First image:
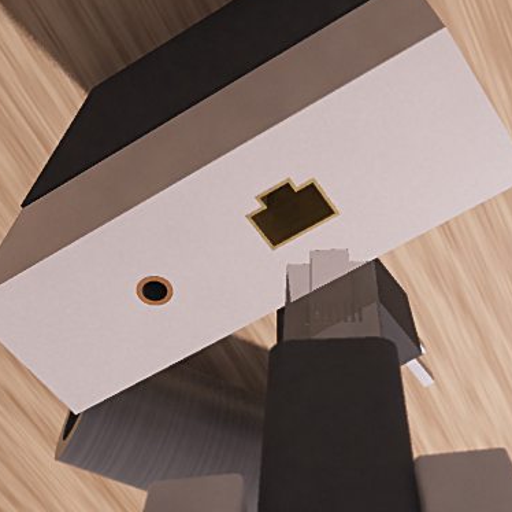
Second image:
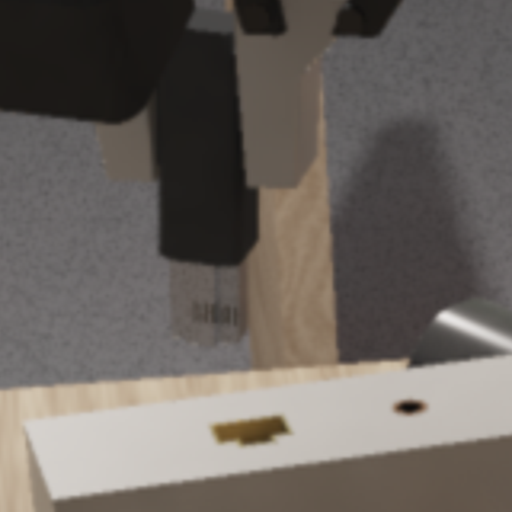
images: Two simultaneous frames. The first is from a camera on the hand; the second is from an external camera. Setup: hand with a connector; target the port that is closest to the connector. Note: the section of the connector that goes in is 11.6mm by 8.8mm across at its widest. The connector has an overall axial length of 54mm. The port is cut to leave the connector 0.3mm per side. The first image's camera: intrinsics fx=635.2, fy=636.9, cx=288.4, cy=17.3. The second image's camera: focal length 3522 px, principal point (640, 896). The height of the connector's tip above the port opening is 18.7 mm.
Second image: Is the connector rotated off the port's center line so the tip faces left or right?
Left
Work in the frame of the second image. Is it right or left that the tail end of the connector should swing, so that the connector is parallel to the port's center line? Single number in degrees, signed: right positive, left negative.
-4
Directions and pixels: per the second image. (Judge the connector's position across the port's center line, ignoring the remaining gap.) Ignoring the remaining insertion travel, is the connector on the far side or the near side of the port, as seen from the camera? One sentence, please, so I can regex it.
It is on the near side.
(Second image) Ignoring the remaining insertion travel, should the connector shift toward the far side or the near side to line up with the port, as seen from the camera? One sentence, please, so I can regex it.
It should shift toward the far side.
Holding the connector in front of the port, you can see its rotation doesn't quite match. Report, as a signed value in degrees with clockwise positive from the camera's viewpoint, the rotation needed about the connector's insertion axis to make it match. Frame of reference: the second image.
-27 degrees
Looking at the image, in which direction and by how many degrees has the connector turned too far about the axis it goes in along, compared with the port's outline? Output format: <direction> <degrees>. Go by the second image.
clockwise 27
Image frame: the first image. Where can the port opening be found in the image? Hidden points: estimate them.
(292, 215)
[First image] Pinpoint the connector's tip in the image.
(331, 280)
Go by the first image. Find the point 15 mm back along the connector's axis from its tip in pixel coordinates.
(335, 380)
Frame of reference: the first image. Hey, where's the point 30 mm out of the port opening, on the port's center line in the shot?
(299, 372)
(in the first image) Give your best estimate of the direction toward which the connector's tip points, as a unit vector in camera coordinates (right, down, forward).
[0.03, -0.37, 0.93]
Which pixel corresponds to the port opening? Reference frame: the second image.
(250, 429)
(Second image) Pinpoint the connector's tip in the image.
(209, 333)
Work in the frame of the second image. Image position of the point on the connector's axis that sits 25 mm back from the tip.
(209, 192)
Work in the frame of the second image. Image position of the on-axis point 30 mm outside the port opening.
(238, 266)
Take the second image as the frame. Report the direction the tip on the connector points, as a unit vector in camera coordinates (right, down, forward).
[-0.06, 0.84, 0.53]
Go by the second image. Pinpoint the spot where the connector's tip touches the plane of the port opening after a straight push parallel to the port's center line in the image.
(217, 434)
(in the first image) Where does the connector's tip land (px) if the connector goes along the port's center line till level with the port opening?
(322, 197)
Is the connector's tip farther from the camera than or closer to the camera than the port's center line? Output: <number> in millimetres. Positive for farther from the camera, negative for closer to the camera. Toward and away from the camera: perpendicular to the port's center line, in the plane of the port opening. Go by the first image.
-3
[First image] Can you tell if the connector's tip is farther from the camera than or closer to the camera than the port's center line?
Closer
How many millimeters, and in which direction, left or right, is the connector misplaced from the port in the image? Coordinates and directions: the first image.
5 mm, right
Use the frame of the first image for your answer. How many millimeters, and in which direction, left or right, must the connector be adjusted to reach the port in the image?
5 mm, left
